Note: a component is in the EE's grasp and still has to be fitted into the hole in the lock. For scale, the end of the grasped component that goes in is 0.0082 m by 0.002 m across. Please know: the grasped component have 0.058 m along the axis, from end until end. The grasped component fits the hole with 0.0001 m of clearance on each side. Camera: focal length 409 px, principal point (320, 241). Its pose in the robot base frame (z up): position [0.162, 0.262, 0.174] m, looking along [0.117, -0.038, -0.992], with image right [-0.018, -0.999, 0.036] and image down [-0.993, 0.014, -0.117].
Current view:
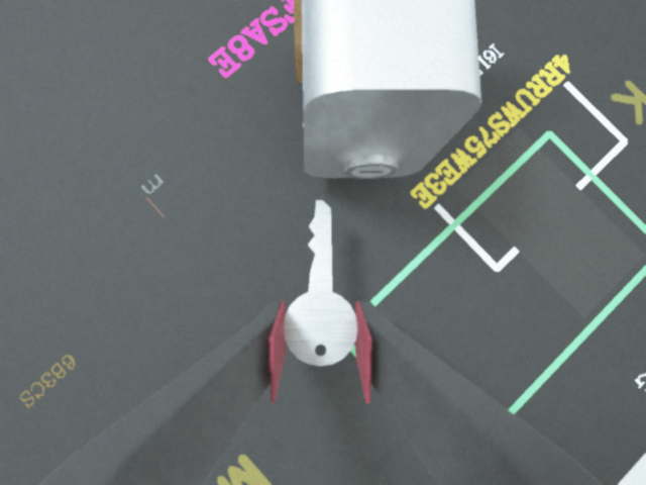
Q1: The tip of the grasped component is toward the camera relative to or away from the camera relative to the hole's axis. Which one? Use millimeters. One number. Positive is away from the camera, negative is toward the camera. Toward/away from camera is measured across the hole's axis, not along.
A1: 0.9
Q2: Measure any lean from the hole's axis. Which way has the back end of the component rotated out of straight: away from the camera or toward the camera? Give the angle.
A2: Toward the camera, 8°
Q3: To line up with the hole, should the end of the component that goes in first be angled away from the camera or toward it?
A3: toward
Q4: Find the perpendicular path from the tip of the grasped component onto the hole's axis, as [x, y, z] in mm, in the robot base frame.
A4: [0.0, -19.1, 2.9]
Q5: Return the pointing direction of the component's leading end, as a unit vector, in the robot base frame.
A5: [0.99, -0.01, -0.14]
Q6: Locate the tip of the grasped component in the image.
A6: (319, 201)
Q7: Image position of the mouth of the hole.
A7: (371, 171)
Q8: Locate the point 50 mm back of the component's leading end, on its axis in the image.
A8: (320, 341)
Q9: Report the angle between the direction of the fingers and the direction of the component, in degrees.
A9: 68°
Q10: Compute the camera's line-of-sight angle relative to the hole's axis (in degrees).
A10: 74°
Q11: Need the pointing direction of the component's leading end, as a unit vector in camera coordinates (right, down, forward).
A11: [-0.01, -0.97, 0.25]
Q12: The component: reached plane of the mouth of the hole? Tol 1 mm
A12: no
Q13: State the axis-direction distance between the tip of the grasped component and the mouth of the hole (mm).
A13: 10.3 mm
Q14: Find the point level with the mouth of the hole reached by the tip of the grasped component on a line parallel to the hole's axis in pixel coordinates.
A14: (318, 174)
